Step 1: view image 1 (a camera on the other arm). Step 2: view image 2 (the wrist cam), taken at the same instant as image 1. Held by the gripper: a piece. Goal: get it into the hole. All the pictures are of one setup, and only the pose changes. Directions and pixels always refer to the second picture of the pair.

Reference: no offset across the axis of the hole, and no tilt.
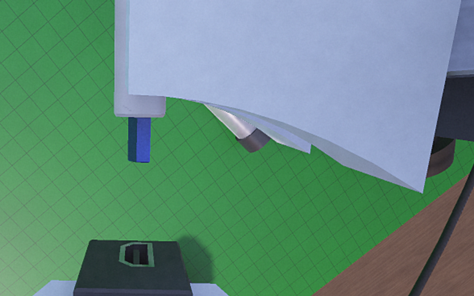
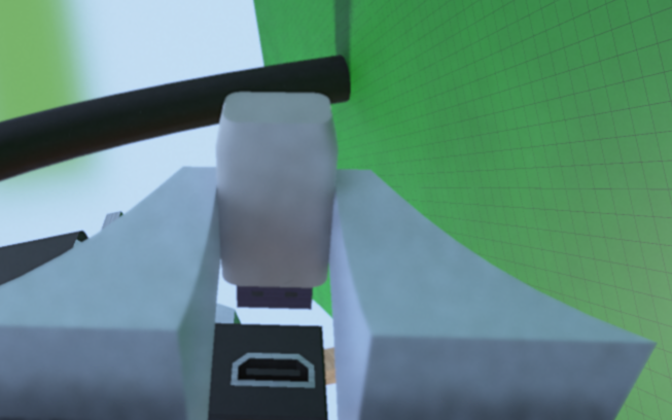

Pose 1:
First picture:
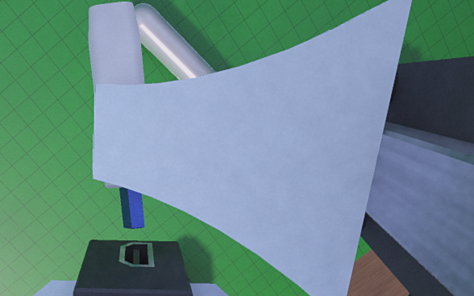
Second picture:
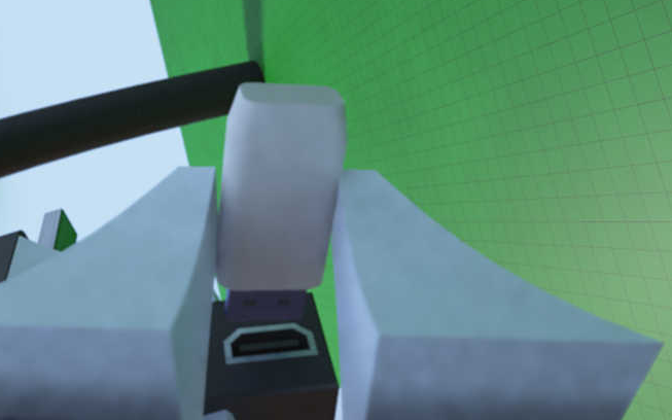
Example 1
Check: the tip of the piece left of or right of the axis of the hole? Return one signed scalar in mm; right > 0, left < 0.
-1.6
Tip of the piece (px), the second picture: (262, 312)
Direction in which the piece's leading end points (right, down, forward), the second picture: [-0.10, 0.92, 0.39]
